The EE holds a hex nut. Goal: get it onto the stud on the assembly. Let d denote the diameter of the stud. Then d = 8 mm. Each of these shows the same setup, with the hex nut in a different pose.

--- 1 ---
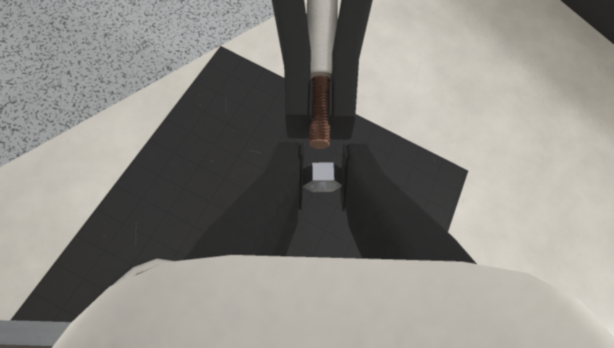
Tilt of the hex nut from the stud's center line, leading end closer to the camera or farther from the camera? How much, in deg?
0°

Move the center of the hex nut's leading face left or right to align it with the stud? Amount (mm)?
left, 1 mm

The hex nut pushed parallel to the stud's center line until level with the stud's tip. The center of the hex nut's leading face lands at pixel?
(322, 144)

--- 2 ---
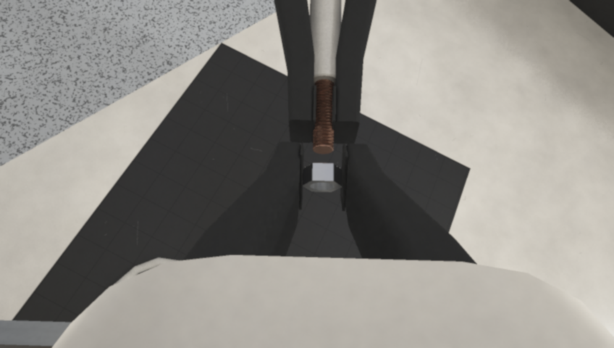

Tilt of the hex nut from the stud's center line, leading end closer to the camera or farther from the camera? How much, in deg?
0°

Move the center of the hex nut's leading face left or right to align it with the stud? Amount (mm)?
0 mm

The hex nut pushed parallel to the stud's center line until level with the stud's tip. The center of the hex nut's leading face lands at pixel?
(322, 150)

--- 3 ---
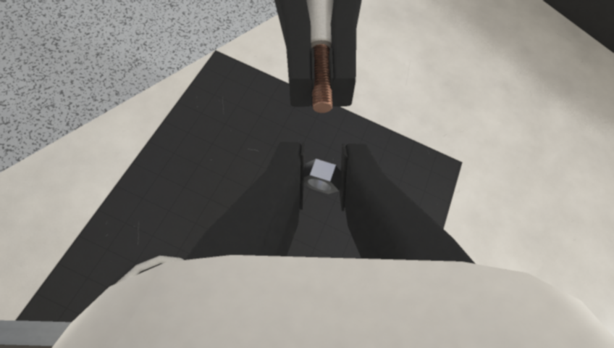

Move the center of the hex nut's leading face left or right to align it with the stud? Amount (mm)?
0 mm

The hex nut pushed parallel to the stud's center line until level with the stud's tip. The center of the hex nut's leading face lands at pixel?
(323, 105)

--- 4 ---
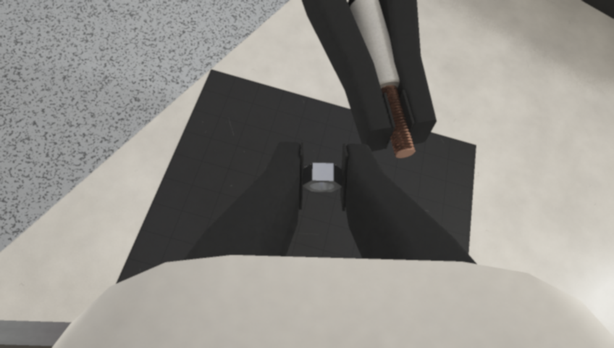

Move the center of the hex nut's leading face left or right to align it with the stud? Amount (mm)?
right, 31 mm

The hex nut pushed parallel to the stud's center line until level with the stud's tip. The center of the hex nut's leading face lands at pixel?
(321, 164)

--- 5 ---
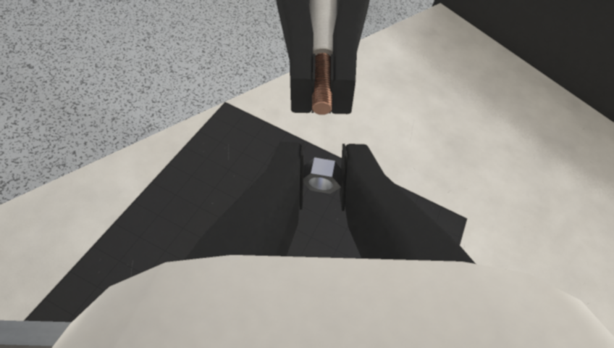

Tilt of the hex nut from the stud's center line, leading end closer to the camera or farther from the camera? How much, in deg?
closer, 3°

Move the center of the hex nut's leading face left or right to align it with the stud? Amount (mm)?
left, 1 mm

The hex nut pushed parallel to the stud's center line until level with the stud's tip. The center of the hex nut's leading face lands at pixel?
(324, 111)

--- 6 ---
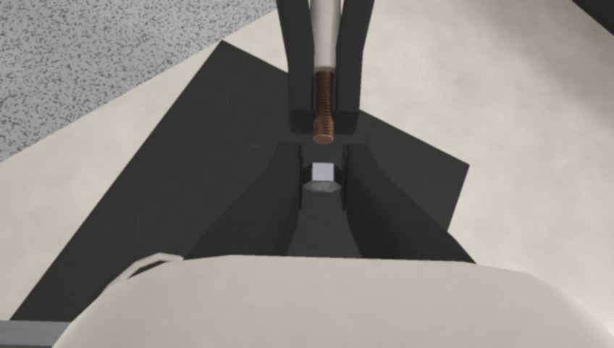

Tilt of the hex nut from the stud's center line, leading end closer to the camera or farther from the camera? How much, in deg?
0°

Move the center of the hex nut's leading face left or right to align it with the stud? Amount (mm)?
0 mm

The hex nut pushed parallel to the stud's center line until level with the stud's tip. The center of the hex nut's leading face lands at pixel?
(323, 140)

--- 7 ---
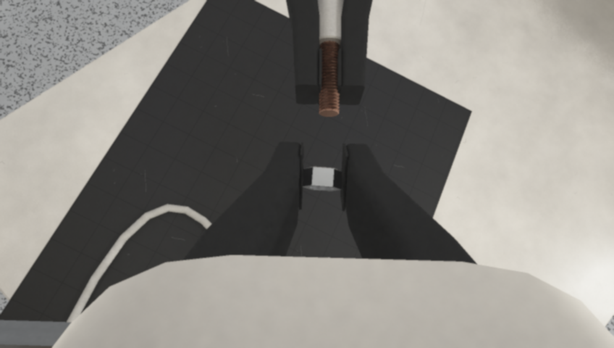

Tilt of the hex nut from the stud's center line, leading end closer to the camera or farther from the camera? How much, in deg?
closer, 3°

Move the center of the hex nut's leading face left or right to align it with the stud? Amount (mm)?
right, 2 mm

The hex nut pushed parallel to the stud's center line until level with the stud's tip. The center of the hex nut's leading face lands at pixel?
(323, 111)

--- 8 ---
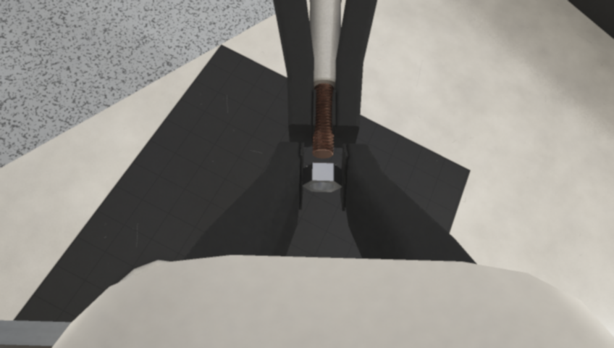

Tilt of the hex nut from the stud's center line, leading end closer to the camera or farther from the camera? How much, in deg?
0°

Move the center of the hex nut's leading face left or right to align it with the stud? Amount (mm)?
0 mm

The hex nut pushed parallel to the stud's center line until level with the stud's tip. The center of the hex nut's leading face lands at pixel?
(322, 154)
